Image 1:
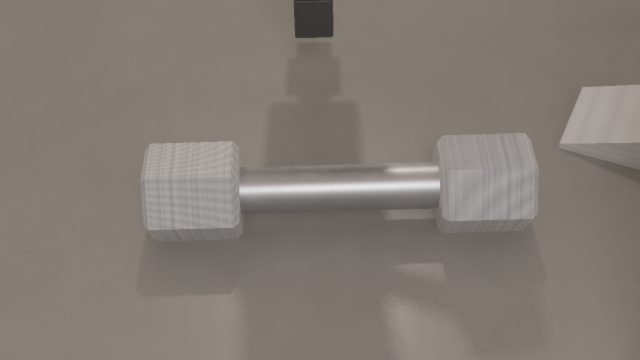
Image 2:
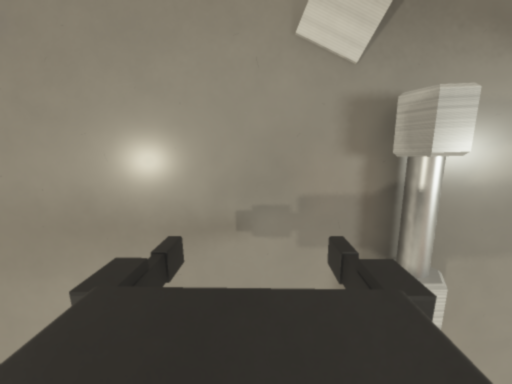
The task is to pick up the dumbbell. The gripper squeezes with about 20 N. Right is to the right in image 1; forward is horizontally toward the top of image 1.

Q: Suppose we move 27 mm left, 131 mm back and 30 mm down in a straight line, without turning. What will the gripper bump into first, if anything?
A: Nothing
